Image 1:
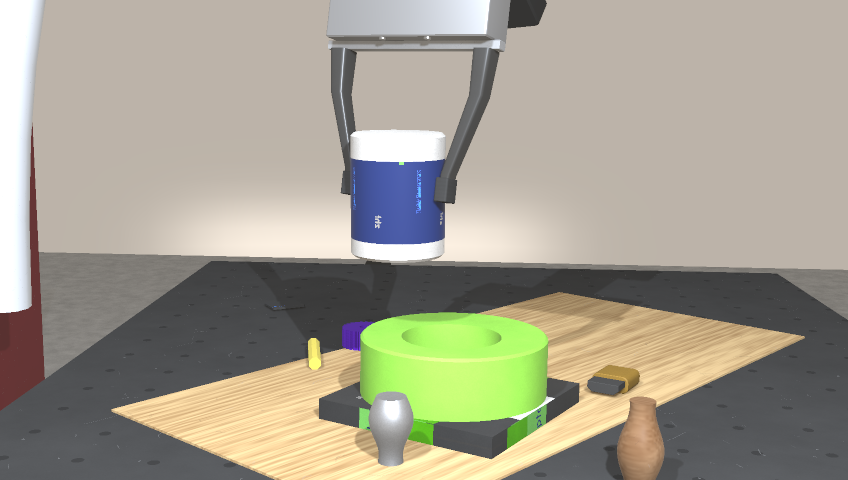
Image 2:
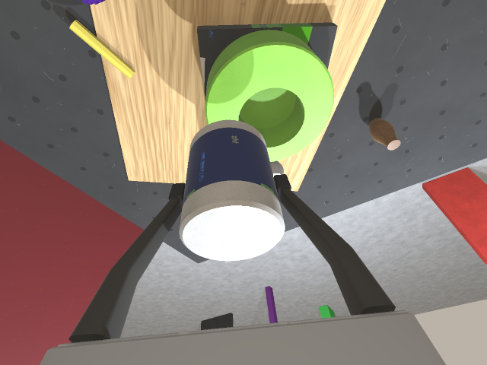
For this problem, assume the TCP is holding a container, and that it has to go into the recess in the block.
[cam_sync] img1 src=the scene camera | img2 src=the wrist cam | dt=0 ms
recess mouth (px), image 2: (271, 120)
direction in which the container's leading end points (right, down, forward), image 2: [-0.08, -0.71, 0.70]
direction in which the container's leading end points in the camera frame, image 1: [-0.01, 0.99, 0.17]
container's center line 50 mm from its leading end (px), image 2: (231, 197)
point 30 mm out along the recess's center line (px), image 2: (276, 137)
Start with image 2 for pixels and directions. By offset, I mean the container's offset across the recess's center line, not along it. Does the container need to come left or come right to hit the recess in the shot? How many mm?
Right, 43 mm
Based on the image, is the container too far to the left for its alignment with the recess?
Yes
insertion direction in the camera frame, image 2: [-0.07, -0.70, 0.71]
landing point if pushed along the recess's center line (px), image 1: (397, 326)
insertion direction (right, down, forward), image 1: [-0.01, 0.99, 0.16]
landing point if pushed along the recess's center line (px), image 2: (227, 120)
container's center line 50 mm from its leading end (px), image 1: (398, 180)
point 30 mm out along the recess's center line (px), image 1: (452, 291)
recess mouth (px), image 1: (451, 336)
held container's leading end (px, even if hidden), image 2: (228, 152)
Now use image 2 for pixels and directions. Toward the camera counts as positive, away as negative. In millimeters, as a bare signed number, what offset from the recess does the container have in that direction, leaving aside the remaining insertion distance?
9
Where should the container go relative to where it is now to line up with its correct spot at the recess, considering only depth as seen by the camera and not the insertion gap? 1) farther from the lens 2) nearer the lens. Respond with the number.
1
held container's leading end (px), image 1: (397, 254)
